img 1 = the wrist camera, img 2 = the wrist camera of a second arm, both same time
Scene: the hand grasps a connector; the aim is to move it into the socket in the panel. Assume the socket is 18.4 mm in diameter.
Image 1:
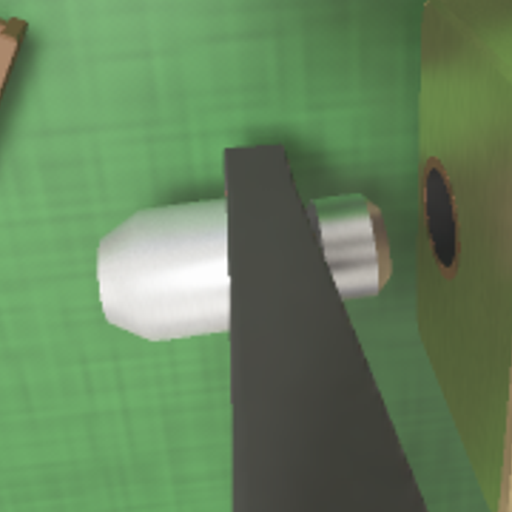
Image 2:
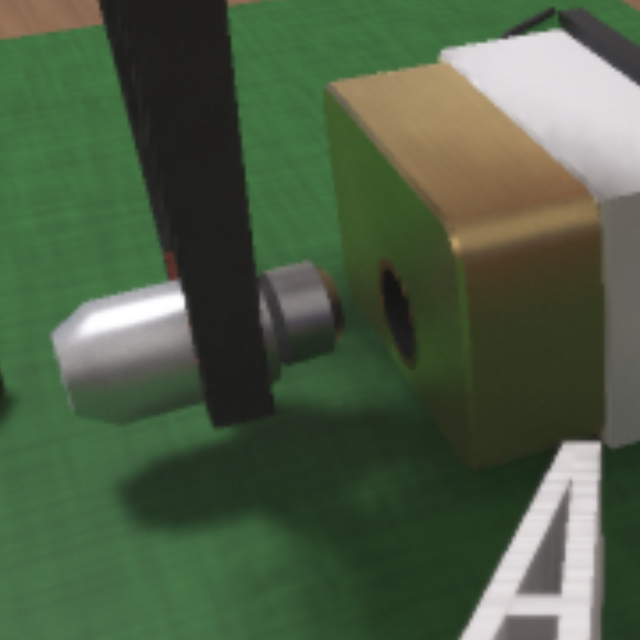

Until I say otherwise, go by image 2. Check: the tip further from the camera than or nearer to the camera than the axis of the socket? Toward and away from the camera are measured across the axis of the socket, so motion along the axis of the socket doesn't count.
Nearer
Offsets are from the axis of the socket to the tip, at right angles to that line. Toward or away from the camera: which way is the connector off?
Toward the camera
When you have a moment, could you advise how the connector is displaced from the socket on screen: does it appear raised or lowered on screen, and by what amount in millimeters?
Raised, 4.8 mm
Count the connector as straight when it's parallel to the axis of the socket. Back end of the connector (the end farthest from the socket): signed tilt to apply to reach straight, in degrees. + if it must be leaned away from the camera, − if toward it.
2°
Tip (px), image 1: (382, 241)
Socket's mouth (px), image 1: (440, 217)
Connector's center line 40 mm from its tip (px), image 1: (158, 272)
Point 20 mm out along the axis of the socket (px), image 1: (333, 228)
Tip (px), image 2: (333, 303)
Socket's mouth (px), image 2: (397, 313)
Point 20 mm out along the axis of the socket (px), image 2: (297, 338)
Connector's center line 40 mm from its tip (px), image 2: (116, 361)
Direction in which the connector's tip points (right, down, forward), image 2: [0.87, -0.26, 0.42]
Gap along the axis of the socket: 12.2 mm
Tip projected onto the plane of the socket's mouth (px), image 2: (395, 288)
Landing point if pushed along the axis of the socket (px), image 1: (449, 234)
